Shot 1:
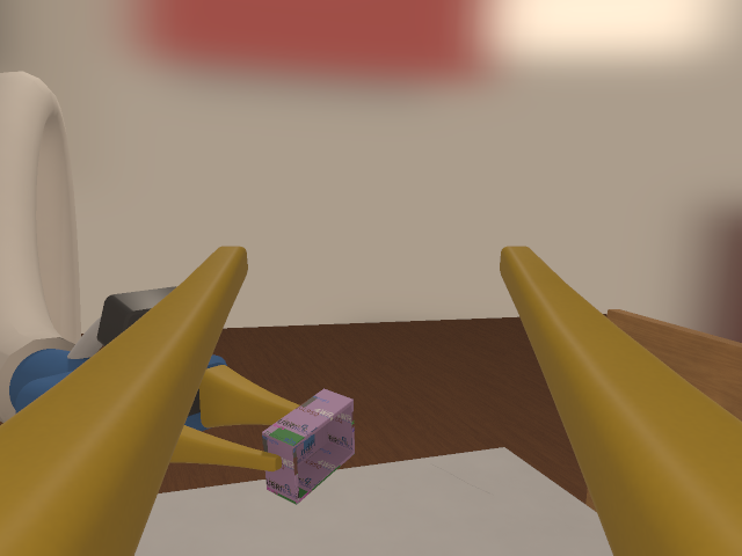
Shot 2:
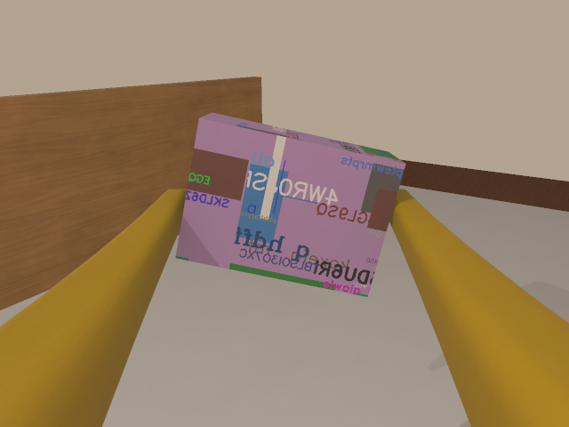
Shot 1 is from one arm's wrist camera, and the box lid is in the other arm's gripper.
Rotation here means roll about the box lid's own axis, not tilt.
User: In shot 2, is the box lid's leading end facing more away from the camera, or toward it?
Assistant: Away
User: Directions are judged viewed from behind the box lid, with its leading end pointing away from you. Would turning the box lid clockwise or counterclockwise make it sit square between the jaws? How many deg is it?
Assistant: 12.4° counterclockwise
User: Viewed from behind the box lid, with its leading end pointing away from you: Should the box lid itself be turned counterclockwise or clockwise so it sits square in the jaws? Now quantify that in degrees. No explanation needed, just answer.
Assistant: 12.4° counterclockwise
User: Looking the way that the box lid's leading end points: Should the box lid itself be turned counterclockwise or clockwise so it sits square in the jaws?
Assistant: Counterclockwise
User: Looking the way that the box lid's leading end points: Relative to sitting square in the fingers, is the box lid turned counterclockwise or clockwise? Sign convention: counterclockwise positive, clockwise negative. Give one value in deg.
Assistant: -12.4
